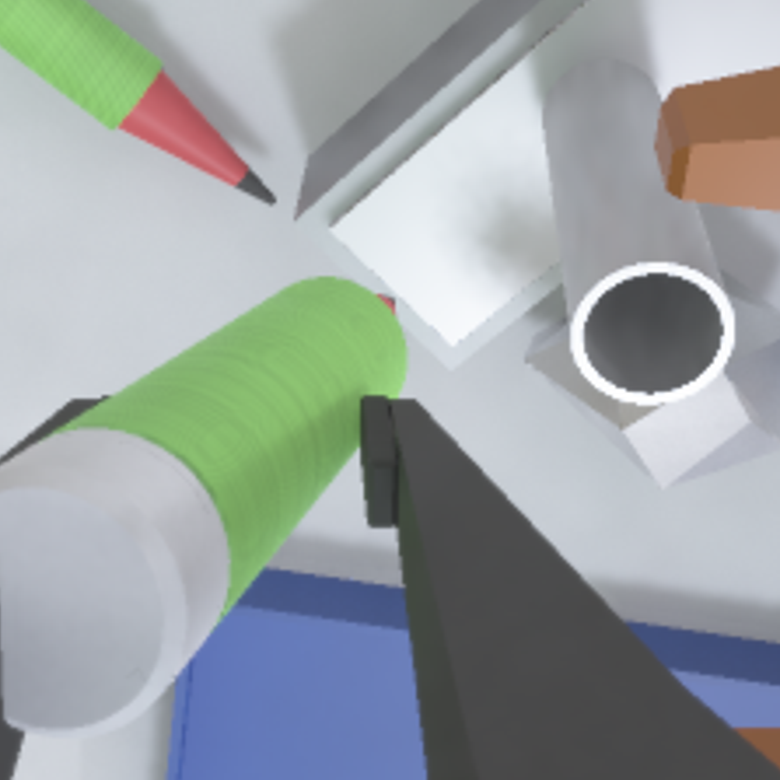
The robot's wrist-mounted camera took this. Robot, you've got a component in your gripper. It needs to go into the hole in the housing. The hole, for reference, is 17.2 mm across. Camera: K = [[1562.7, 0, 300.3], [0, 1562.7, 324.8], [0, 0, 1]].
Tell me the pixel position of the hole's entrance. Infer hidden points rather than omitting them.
(652, 335)
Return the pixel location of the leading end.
(388, 302)
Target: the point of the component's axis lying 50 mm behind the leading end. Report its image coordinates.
(285, 393)
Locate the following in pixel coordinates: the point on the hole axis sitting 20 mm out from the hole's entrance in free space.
(672, 419)
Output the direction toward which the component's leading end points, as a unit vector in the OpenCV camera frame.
[0.24, -0.18, 0.95]
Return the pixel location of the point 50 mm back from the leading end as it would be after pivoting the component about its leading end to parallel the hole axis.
(367, 552)
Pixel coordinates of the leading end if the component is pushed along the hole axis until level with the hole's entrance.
(390, 277)
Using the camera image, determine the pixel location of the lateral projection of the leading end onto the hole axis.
(658, 361)
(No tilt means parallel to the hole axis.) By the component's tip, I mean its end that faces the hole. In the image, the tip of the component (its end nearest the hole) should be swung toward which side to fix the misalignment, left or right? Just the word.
left
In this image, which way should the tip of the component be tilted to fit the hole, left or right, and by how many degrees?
Left, 7 degrees
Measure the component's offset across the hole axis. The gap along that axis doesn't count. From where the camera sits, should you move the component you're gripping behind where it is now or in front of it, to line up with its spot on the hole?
Behind
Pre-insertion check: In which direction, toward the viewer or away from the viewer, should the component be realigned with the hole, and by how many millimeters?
Away from the viewer, 10.9 mm
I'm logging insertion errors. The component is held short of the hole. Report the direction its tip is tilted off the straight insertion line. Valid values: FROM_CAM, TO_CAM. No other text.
FROM_CAM
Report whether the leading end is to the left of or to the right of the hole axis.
left
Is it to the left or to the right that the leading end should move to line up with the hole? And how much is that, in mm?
right, 31.6 mm
